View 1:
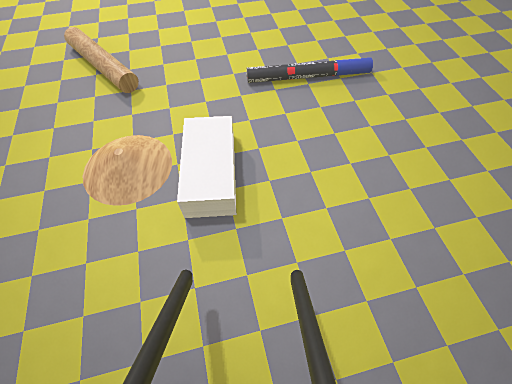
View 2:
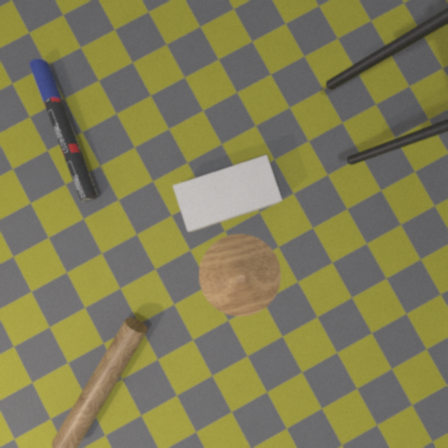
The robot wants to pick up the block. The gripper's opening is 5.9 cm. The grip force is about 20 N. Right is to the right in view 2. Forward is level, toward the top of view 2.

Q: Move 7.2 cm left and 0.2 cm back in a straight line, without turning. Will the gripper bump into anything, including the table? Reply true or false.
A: false
